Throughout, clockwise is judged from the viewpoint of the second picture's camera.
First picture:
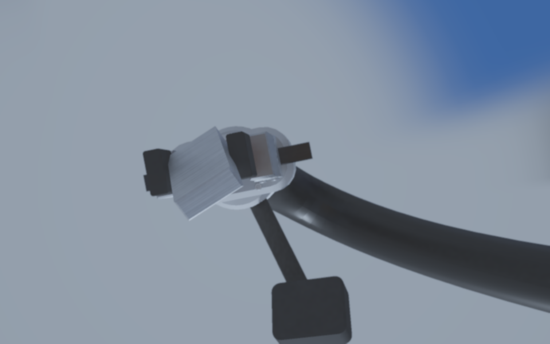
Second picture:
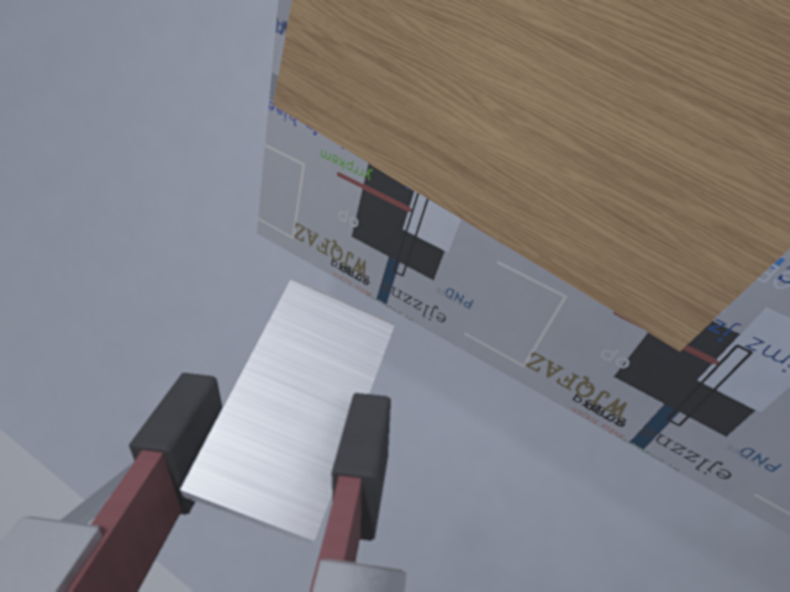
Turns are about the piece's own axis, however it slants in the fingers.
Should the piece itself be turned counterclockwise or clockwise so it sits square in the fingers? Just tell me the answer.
counterclockwise
